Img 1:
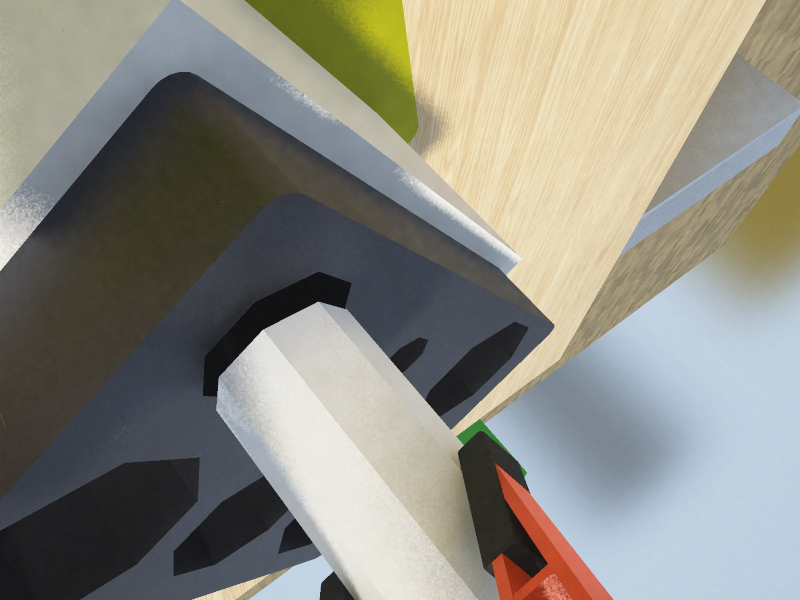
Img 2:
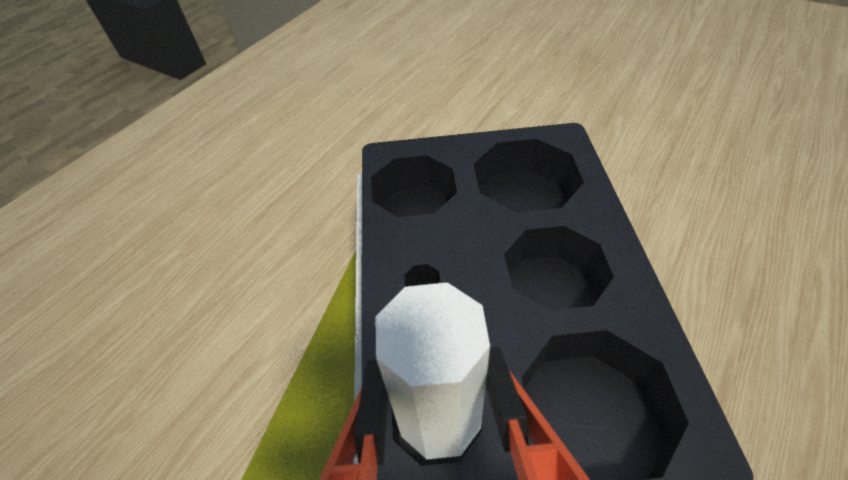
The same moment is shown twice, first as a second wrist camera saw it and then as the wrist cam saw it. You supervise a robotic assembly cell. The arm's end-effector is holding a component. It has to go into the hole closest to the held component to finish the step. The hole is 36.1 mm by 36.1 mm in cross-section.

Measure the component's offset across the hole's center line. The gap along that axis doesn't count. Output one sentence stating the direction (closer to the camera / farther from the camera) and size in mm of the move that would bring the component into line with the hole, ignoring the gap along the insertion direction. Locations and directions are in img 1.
Move it 1 mm farther from the camera.
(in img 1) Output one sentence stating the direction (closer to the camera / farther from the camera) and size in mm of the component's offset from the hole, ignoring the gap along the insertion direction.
The component is 1 mm closer to the camera.
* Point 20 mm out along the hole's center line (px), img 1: (335, 408)
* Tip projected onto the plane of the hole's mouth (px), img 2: (439, 419)
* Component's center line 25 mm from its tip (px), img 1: (355, 450)
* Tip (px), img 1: (282, 359)
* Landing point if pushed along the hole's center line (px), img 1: (270, 343)
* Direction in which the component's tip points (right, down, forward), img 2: [0.06, 0.63, 0.77]
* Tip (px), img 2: (439, 416)
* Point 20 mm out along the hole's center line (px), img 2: (433, 399)
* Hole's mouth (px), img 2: (435, 416)
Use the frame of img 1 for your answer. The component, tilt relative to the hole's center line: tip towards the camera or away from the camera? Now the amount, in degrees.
0°
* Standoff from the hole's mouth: 5 mm
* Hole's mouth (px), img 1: (278, 338)
